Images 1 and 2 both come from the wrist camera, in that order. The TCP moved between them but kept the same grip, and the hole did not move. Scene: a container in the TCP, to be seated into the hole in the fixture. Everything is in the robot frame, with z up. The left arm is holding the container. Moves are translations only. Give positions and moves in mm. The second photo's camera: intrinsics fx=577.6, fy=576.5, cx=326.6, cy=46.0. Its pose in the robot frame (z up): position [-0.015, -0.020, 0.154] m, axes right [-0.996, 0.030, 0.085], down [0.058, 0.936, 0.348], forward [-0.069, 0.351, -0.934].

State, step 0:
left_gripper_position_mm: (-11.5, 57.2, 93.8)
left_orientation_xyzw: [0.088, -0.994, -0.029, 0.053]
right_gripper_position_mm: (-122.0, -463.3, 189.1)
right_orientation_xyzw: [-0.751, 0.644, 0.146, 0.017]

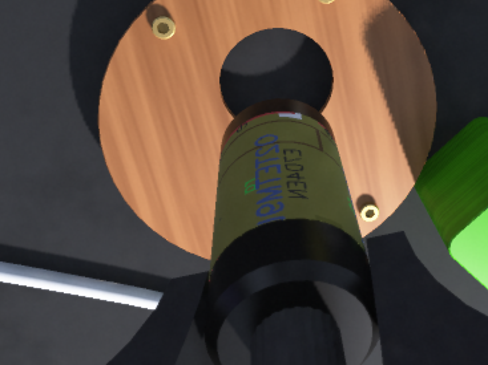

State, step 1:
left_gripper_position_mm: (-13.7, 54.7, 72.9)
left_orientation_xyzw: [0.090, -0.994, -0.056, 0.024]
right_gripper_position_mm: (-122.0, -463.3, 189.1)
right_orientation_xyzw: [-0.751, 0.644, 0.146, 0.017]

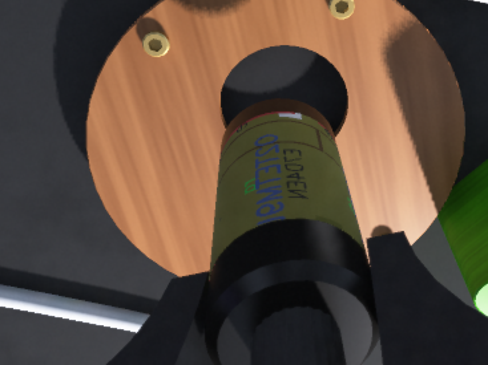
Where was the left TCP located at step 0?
(-11.5, 57.2, 93.8)

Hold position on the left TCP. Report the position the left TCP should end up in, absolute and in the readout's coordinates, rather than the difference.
(-13.7, 54.7, 72.9)
